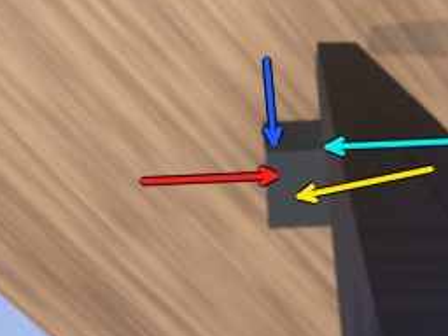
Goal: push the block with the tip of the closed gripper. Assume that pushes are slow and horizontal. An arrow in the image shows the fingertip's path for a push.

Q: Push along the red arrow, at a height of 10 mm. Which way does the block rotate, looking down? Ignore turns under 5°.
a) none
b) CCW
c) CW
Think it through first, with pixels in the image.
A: The push goes from (142, 181) to (275, 175).
In the image, it goes mostly right.
The center of mass is at (302, 172).
The push's line passes through the center of mass.
Pushing right, through the center of mass, slides it with almost no turn.
Answer: a
